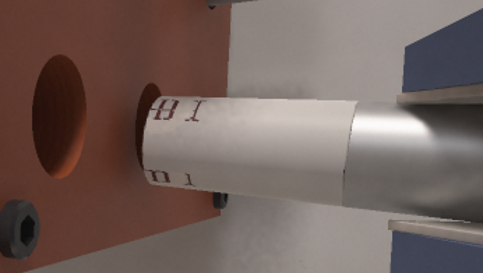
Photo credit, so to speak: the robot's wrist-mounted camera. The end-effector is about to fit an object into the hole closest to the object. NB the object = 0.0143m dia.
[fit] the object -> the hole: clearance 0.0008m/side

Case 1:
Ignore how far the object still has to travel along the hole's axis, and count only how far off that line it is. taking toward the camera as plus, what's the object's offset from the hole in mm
+7 mm
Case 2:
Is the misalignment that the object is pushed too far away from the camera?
No
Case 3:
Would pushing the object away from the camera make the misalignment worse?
No
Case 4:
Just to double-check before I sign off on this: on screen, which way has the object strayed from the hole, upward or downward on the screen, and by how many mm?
Downward, 2 mm
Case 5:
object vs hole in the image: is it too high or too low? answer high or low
low
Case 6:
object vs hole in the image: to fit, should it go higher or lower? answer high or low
high
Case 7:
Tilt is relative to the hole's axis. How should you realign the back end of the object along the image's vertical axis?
Tilt it up
